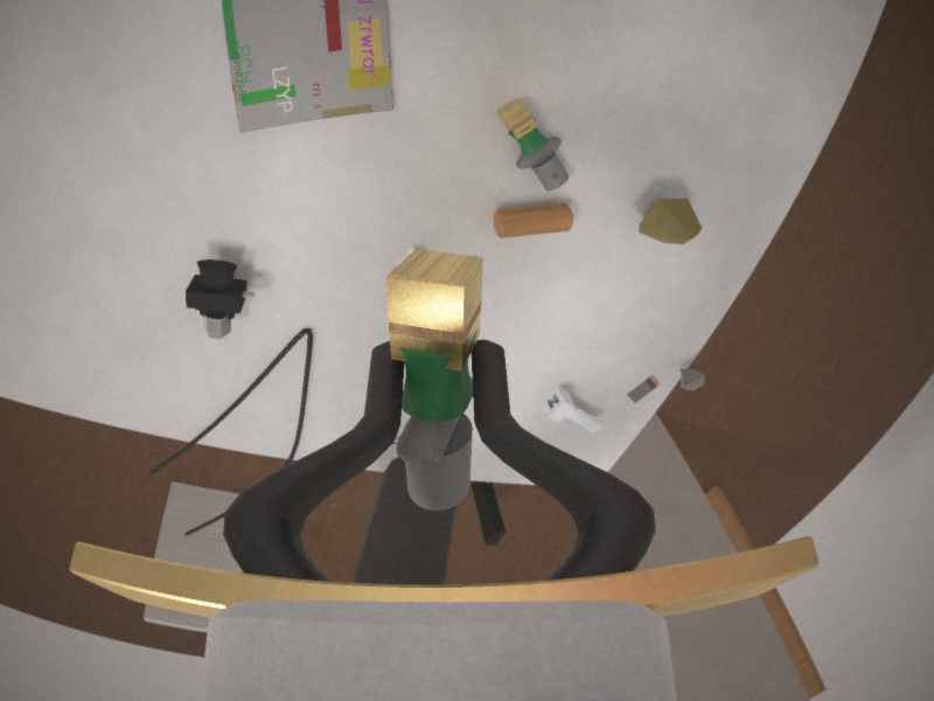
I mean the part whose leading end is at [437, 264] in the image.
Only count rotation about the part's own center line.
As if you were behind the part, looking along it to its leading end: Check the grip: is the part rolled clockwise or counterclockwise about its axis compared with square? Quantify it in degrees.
17° counterclockwise
